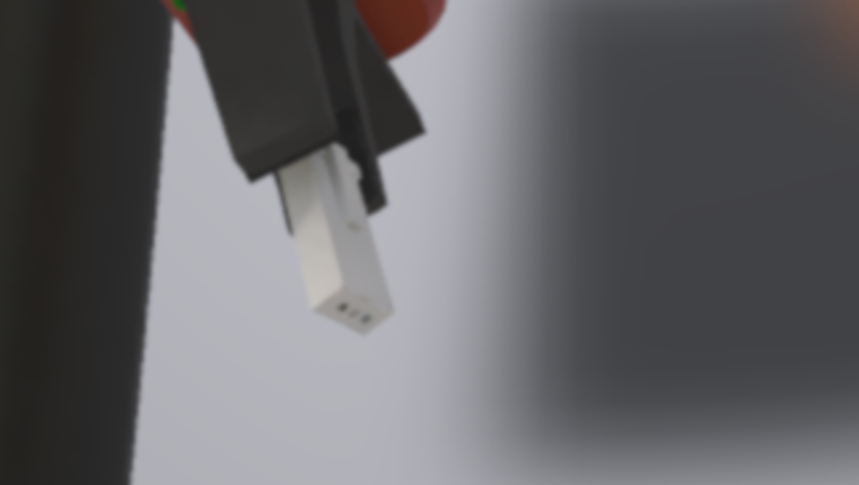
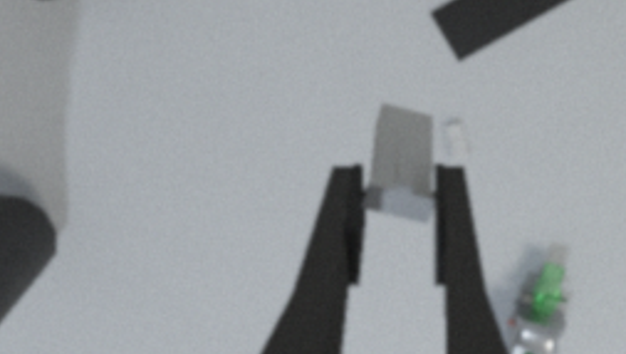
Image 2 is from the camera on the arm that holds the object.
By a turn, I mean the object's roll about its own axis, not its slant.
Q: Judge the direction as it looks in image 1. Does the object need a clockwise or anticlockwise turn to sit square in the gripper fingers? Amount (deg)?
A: Clockwise, 18°
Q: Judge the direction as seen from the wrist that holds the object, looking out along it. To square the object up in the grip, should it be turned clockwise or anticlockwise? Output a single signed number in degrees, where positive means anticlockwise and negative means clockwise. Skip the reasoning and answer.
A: 18
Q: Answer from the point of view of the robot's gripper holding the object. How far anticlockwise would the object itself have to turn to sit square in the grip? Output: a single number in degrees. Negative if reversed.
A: 18
